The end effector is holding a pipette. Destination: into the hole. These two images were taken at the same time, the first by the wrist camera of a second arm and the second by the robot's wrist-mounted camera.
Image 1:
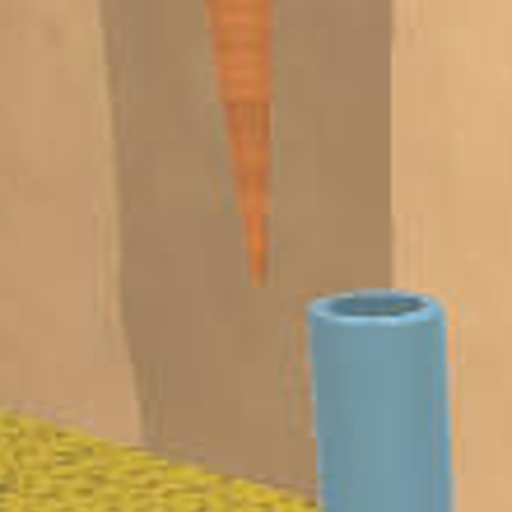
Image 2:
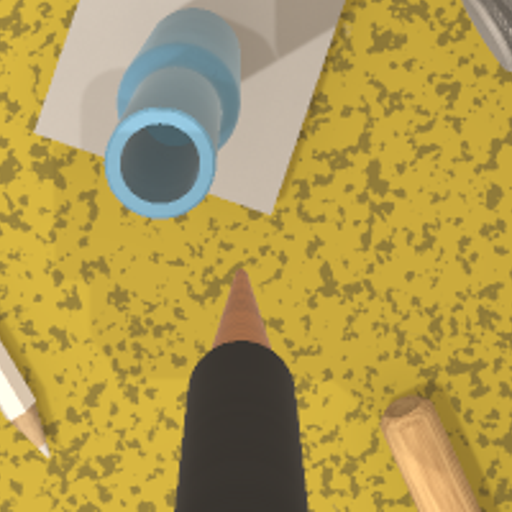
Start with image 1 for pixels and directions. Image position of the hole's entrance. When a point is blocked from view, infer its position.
[376, 305]

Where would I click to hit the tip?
[259, 280]

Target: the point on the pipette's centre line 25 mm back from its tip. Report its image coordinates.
[242, 49]

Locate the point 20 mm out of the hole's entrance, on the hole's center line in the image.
[365, 118]

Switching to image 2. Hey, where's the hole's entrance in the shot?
[159, 163]

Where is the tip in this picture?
[241, 275]

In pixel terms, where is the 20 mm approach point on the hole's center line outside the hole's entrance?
[147, 204]

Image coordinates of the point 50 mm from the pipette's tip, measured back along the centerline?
[241, 464]

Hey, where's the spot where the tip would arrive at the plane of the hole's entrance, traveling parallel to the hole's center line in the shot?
[241, 275]

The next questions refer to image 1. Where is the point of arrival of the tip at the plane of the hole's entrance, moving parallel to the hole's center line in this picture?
[259, 281]

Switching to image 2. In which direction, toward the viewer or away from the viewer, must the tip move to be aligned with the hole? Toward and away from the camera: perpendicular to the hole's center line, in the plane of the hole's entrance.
Toward
